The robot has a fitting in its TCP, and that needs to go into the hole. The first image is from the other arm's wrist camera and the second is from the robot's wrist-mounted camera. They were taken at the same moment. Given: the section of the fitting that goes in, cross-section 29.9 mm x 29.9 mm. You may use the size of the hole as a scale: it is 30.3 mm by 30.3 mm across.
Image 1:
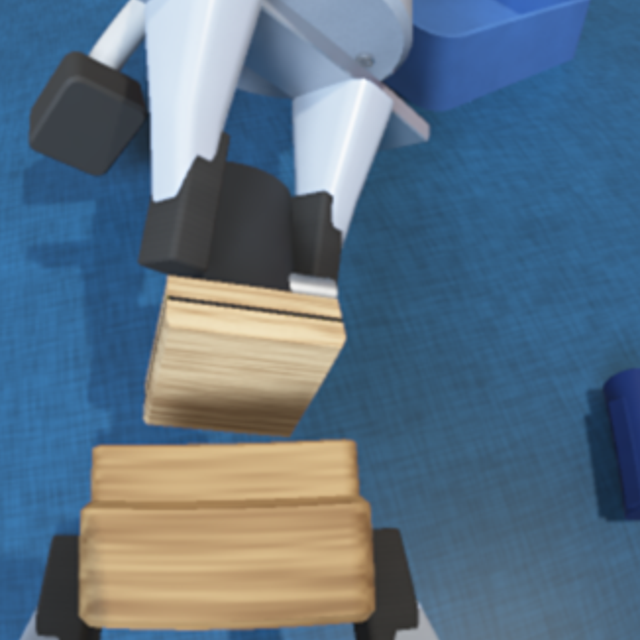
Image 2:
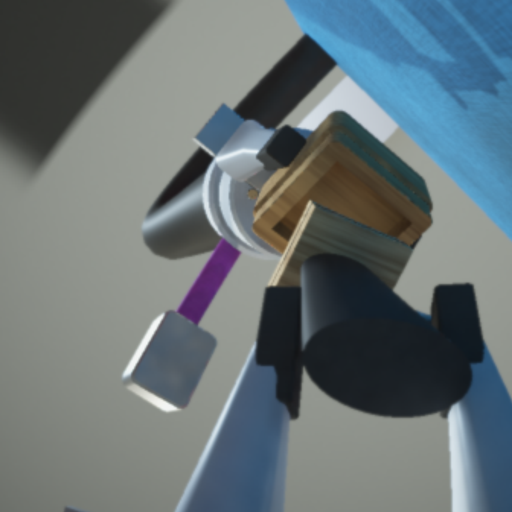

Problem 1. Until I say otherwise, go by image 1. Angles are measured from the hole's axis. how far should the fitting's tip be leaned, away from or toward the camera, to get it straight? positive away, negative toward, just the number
+20°

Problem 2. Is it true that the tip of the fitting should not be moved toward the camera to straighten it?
Yes

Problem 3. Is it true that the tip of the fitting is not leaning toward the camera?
No

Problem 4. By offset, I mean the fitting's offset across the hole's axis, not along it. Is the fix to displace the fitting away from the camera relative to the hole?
Yes

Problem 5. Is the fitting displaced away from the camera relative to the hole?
No

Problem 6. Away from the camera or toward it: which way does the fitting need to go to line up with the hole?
away

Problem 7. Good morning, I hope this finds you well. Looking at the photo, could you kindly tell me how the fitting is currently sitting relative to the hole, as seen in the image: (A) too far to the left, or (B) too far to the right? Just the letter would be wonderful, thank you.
B
